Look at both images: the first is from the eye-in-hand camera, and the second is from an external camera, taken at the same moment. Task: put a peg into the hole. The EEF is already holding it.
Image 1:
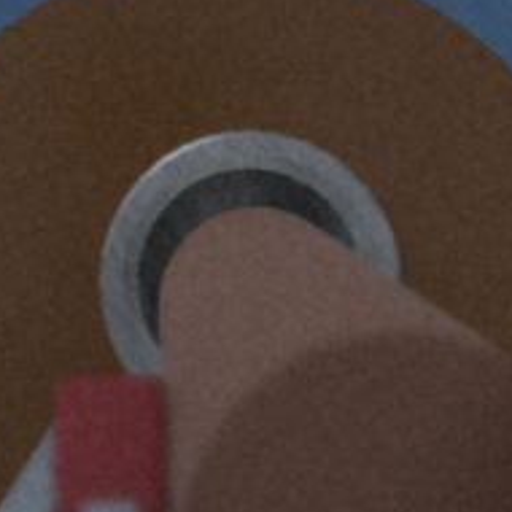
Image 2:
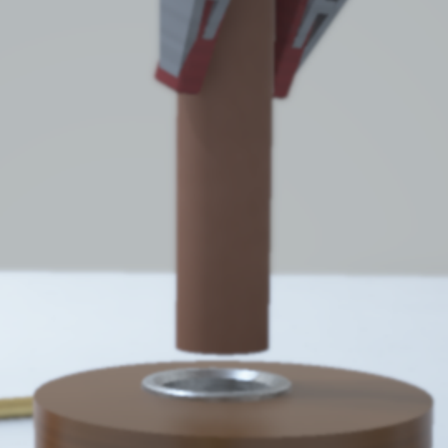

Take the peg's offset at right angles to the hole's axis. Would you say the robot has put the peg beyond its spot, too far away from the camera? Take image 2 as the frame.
No

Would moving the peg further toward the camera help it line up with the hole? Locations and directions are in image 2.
No

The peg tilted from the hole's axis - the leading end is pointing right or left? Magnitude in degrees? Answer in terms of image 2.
0°

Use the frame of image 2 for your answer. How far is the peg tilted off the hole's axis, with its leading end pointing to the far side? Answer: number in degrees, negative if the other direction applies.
0
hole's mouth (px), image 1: (251, 283)
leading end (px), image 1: (258, 308)
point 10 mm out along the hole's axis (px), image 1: (260, 298)
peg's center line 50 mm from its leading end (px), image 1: (343, 458)
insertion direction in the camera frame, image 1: [0.01, 0.10, 0.99]
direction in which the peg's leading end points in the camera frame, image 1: [0.01, 0.10, 0.99]
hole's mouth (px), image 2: (216, 380)
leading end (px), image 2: (222, 348)
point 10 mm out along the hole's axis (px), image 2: (216, 325)
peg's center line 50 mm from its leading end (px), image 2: (225, 64)
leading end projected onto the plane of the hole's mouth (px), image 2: (221, 381)
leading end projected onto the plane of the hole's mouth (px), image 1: (252, 298)
